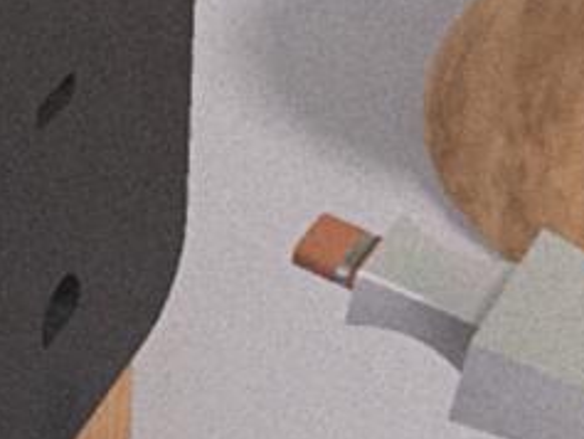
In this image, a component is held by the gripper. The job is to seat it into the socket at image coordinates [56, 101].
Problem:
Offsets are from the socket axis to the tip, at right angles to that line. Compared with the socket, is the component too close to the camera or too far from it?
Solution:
Too far
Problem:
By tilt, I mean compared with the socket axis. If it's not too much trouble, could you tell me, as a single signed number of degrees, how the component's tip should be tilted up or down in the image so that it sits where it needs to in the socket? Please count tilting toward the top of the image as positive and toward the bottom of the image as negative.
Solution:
-7°
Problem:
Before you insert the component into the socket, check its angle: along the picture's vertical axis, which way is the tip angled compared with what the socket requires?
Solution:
Up
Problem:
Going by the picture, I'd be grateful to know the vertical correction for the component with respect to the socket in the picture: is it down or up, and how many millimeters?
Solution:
Up, 5.5 mm
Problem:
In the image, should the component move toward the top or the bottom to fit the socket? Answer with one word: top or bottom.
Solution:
top
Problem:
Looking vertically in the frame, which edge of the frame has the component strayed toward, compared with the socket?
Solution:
The bottom edge
